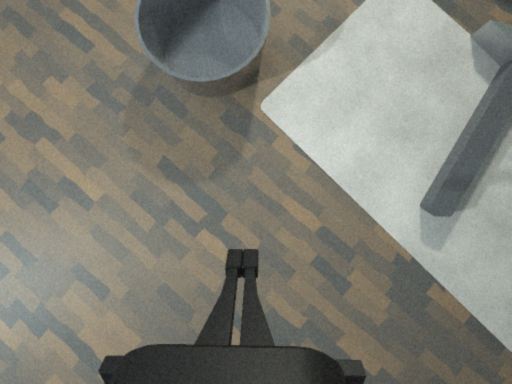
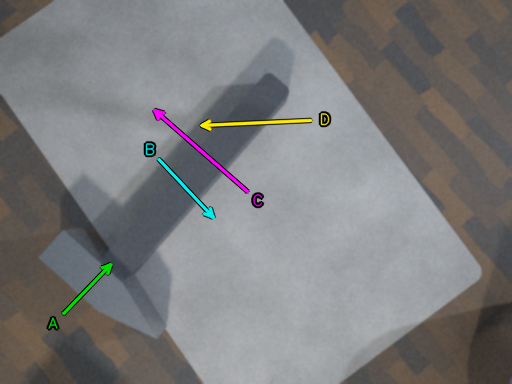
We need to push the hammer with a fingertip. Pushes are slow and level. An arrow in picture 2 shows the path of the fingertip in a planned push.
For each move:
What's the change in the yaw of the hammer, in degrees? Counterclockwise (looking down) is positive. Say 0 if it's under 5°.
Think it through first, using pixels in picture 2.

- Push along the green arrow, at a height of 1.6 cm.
Center of mass: (112, 266)
Path: (63, 313) to (110, 264)
Looking along the push, its line passes 0.1 cm left of the center of mass.
That leaves almost no lever to turn it.
Answer: 0
